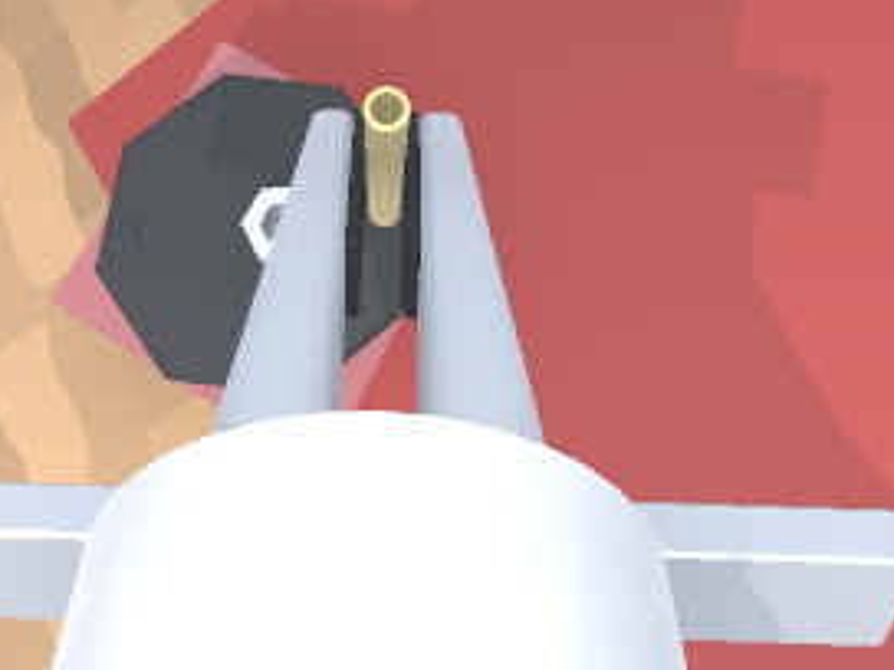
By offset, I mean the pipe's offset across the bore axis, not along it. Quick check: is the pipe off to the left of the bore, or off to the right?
It's off to the right.
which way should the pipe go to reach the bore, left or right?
left
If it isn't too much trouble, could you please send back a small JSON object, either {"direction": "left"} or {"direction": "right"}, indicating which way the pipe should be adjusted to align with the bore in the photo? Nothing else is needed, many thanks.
{"direction": "left"}
